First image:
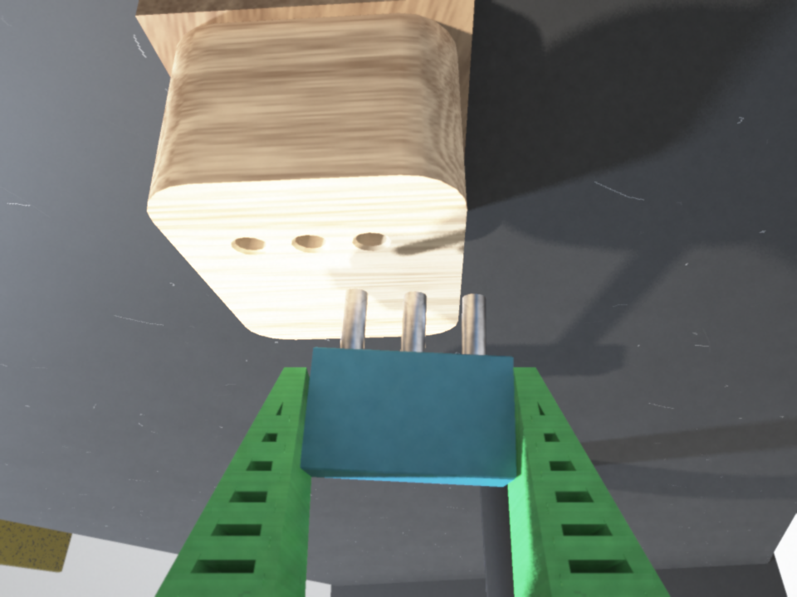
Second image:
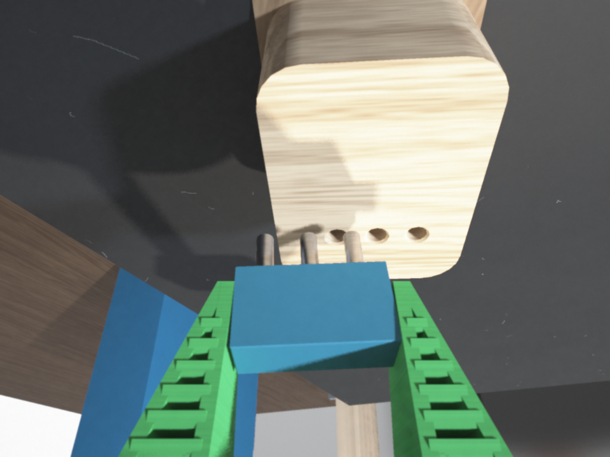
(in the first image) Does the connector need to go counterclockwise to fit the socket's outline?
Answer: Yes
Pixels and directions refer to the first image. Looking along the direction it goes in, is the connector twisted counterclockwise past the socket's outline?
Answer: No.
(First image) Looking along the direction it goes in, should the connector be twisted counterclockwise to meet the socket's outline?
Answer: Yes.
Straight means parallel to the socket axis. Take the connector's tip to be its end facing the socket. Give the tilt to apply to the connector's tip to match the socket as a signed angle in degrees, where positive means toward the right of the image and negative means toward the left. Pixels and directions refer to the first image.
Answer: -3°
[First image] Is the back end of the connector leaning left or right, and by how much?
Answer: Left, 3°
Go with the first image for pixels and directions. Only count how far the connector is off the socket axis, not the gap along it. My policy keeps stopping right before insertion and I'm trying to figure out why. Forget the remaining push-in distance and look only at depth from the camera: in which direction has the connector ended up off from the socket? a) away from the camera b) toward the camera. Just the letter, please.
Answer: a
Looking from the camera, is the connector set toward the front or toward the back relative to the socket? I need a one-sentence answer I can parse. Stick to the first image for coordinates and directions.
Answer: It is set toward the back.
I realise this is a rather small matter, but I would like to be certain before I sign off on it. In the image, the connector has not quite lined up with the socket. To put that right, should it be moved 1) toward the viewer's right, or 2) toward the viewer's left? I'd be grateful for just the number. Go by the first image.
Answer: 2
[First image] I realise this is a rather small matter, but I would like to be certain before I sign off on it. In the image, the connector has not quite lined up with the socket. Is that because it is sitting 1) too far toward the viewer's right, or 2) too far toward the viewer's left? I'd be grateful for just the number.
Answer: 1
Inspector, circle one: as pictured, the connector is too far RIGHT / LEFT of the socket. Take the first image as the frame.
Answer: Right
